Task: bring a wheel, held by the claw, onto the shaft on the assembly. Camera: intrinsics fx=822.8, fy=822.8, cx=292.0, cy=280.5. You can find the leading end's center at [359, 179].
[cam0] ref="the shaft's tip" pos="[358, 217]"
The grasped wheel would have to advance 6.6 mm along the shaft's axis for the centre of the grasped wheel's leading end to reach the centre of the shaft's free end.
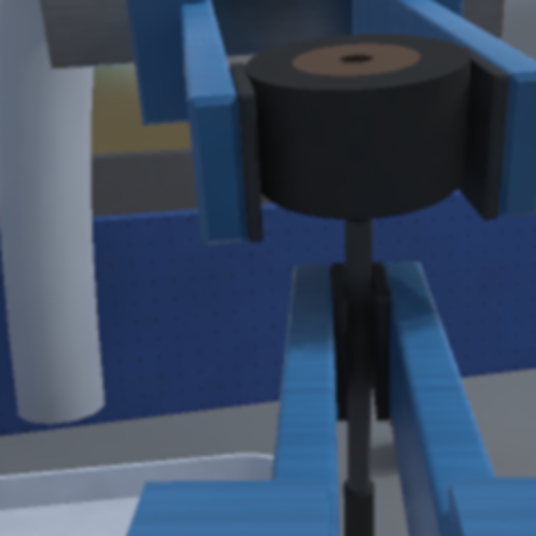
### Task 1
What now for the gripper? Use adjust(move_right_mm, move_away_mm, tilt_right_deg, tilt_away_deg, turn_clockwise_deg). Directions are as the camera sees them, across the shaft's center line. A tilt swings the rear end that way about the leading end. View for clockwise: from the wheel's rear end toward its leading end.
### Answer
adjust(-0.2, -0.1, 1, 0, 0)
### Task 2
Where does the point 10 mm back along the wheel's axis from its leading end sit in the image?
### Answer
[357, 118]
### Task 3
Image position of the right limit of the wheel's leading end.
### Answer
[464, 175]
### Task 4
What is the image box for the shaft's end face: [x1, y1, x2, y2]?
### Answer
[344, 211, 372, 222]
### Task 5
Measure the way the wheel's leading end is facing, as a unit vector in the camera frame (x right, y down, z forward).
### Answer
[0.07, 0.88, 0.47]
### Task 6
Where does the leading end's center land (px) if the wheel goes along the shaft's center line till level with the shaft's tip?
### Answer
[359, 216]
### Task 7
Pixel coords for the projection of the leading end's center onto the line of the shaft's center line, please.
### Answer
[358, 179]
